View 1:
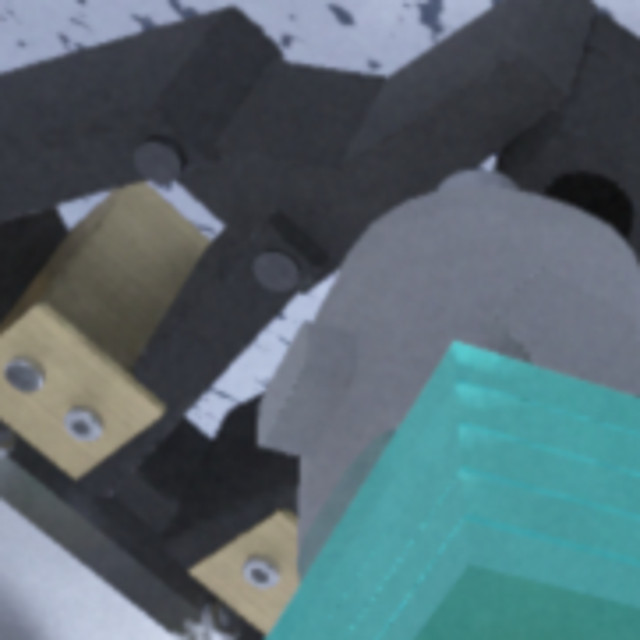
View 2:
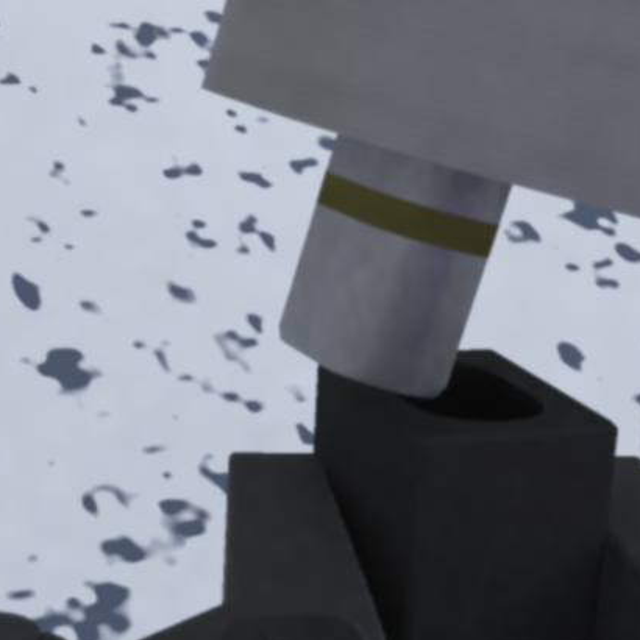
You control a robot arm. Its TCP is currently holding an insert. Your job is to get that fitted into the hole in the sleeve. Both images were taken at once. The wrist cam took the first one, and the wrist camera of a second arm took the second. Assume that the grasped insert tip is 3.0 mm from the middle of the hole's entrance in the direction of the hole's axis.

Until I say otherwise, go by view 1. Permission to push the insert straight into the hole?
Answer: No. Tilt the insert's back end 15° left and 4° towards the camera, pivoting on its tip. Roll it 7° clockwise, as seen from its back end. Move the insert 9 mm right. Then guide it straight in.
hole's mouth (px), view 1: x=571, y=231
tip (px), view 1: x=466, y=222
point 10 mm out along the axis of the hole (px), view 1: x=554, y=298
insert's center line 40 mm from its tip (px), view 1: x=495, y=619
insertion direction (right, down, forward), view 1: [0.18, -0.53, 0.83]
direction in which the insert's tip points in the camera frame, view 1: [-0.06, -0.64, 0.77]
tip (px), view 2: x=356, y=364
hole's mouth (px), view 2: x=459, y=388
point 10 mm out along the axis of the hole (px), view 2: x=472, y=229
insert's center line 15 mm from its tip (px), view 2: x=436, y=113
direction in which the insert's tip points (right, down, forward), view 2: [-0.27, 0.94, 0.23]
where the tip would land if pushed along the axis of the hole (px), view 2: x=353, y=412
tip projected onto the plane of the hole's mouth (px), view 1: x=473, y=203
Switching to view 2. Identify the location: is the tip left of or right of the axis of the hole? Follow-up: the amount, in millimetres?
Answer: left, 6 mm
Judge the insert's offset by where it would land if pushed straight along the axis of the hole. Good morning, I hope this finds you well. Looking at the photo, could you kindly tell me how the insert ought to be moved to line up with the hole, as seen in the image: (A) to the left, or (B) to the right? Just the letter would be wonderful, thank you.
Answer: B
